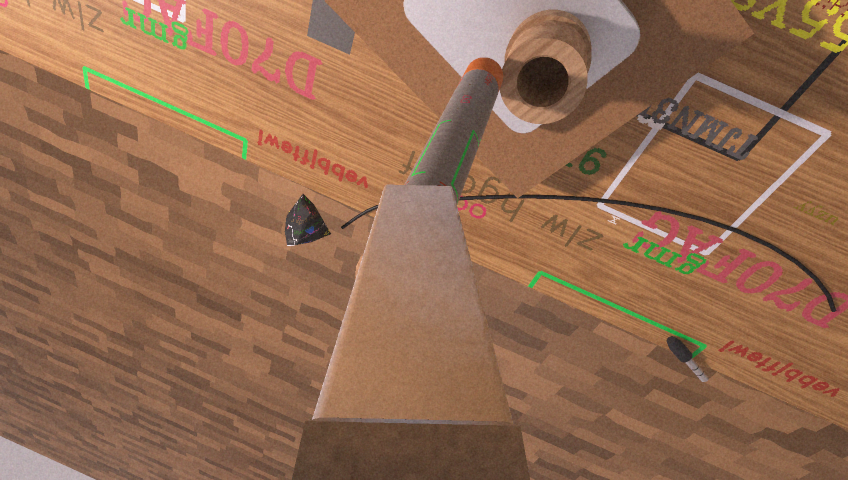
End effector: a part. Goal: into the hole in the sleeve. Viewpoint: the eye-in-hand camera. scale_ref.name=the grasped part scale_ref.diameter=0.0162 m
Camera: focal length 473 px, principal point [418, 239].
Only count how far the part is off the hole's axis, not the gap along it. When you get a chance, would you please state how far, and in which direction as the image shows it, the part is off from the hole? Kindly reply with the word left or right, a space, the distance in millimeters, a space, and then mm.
left 24 mm
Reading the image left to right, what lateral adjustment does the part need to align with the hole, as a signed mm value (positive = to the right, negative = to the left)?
+24 mm
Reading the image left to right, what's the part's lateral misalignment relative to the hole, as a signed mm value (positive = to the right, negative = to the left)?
-24 mm
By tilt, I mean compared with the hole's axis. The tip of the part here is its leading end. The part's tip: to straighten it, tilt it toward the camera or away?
Away, by 4°.
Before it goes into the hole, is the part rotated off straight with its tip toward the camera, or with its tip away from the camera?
It's rotated with its tip toward the camera.
